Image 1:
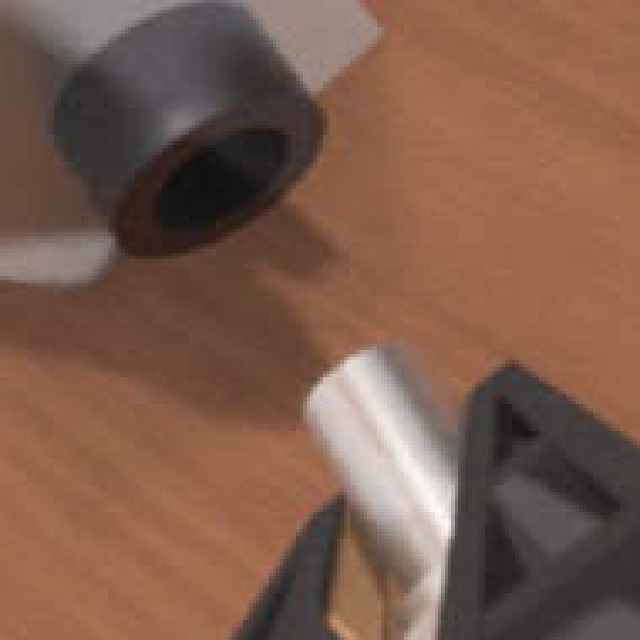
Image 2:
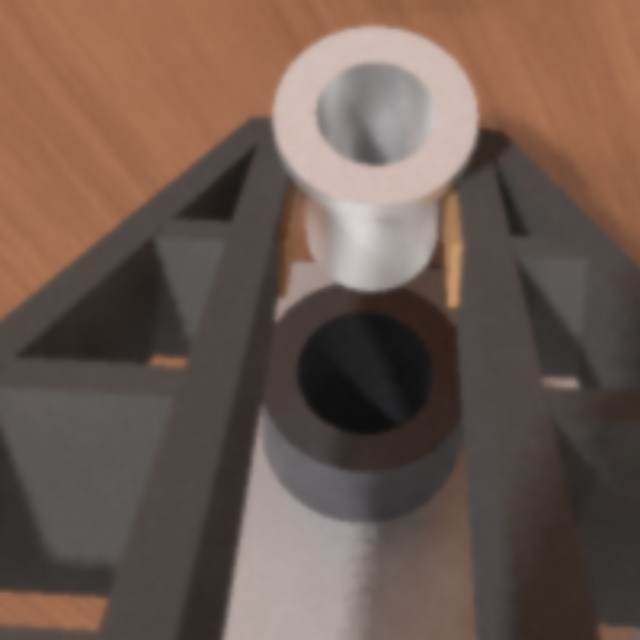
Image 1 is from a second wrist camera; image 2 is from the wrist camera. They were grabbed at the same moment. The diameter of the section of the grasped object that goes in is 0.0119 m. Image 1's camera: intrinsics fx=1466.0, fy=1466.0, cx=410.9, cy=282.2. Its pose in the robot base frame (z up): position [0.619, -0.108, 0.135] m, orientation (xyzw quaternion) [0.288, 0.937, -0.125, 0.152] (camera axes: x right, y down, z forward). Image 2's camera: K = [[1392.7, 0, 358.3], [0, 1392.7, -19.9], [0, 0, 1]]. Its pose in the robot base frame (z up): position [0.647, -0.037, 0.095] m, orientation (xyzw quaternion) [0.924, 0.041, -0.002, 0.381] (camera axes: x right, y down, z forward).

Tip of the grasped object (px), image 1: [366, 388]
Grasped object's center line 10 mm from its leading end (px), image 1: [423, 482]
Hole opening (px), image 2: [365, 371]

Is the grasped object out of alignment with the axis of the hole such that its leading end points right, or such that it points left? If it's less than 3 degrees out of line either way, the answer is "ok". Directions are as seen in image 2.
ok
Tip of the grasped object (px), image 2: [371, 228]

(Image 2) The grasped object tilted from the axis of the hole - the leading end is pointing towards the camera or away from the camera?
Away
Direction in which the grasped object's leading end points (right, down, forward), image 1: [-0.48, -0.73, 0.49]
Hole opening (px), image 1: [221, 179]

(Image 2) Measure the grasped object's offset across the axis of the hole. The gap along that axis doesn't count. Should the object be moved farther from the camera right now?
No

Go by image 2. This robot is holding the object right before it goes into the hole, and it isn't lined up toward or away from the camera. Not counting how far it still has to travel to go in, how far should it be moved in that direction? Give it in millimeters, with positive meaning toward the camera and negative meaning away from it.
+1.2 mm
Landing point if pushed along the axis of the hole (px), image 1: [228, 182]
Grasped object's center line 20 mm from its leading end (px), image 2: [375, 121]
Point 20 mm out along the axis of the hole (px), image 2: [370, 260]
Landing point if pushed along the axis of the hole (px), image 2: [365, 360]

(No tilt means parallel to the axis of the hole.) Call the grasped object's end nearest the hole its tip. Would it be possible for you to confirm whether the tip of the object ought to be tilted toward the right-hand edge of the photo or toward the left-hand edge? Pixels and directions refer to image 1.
It ought to be tilted toward the left-hand edge.

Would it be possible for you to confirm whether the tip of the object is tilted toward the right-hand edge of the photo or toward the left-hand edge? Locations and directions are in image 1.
It is tilted toward the right-hand edge.

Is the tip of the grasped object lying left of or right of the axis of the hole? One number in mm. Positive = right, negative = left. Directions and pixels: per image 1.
0.4
